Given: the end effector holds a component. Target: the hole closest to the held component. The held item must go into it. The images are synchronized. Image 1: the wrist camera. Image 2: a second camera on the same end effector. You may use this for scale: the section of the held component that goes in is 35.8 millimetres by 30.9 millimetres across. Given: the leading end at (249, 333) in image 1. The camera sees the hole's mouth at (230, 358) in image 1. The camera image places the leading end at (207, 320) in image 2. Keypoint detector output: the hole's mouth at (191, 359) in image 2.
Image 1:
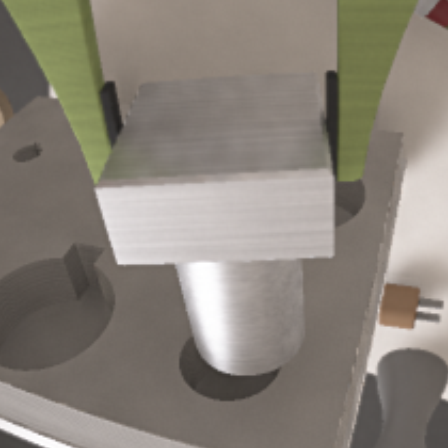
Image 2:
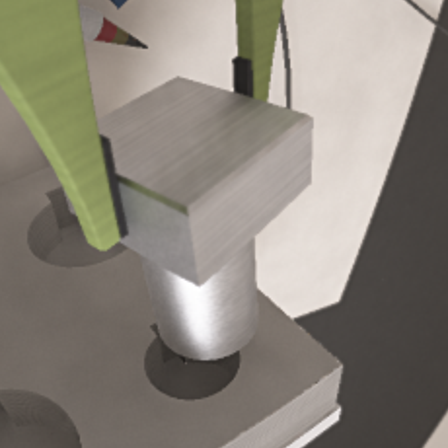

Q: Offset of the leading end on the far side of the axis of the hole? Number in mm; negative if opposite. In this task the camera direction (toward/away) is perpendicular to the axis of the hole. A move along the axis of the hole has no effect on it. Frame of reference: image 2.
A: 3
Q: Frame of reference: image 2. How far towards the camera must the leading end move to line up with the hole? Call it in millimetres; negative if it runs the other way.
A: 3
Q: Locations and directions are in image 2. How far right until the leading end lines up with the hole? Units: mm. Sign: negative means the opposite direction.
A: -7
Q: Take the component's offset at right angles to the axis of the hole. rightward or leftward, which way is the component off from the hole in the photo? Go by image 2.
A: rightward
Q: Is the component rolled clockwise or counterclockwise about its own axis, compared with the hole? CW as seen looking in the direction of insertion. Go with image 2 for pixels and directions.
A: Counterclockwise
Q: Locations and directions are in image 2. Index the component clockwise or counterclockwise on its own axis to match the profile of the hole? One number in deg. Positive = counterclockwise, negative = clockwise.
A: -16
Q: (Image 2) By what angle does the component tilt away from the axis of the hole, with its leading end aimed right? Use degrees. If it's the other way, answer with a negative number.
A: 1
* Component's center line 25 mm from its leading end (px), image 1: (240, 268)
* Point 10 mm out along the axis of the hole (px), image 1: (226, 337)
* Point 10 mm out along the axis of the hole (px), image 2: (188, 340)
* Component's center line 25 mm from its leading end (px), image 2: (199, 263)
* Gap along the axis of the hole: 15 mm
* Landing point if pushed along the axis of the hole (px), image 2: (211, 349)
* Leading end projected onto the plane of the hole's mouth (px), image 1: (253, 363)
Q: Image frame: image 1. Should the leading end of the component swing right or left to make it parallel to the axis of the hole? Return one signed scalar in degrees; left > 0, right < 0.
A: 1
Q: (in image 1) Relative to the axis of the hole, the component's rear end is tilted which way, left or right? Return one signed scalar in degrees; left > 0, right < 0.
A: 1
